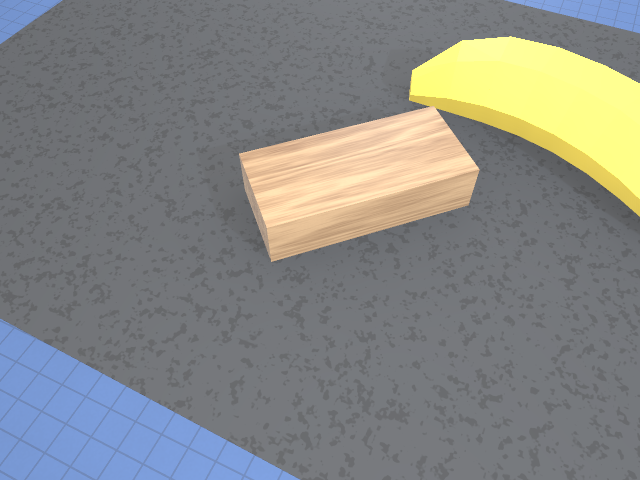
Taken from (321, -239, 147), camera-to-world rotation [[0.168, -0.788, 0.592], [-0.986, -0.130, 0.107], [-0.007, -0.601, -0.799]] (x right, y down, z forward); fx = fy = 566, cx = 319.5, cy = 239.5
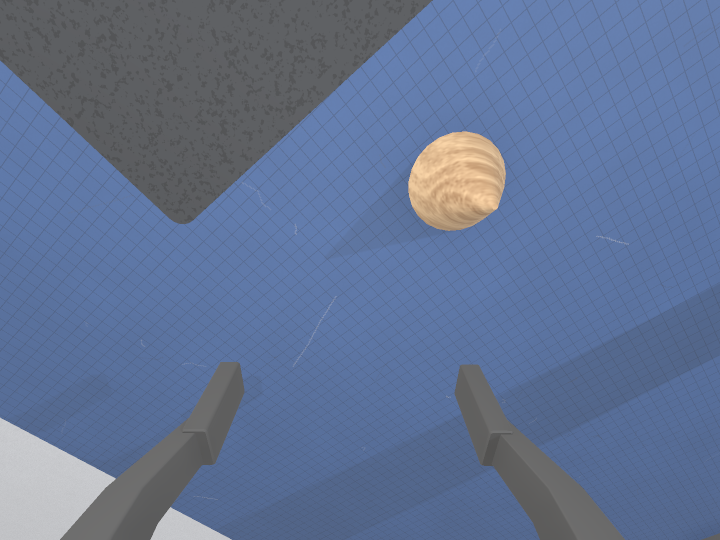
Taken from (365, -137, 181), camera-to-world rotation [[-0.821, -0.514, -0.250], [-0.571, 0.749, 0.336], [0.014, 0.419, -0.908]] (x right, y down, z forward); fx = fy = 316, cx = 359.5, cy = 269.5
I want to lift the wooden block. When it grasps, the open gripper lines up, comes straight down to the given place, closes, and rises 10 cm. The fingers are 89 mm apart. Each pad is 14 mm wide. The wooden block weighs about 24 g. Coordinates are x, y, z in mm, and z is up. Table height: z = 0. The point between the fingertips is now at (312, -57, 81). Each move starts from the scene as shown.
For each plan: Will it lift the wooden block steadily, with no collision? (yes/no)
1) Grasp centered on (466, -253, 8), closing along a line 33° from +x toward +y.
yes
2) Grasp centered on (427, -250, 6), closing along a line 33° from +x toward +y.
no
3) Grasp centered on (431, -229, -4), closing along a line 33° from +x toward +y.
no
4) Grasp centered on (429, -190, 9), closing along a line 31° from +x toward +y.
no
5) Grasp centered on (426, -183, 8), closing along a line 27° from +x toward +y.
no
